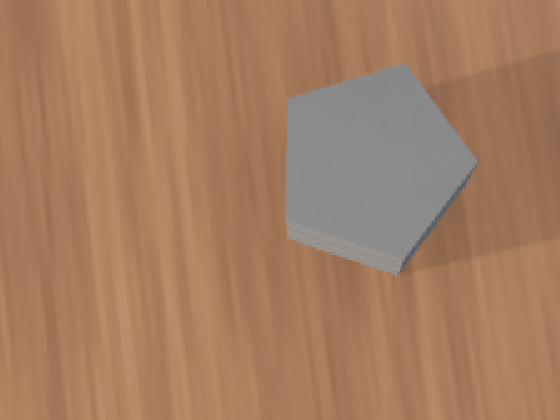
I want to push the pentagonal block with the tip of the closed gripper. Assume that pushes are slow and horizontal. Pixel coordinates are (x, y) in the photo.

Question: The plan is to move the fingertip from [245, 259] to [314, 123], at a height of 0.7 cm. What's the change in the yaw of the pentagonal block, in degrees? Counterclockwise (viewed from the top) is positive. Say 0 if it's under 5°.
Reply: -50
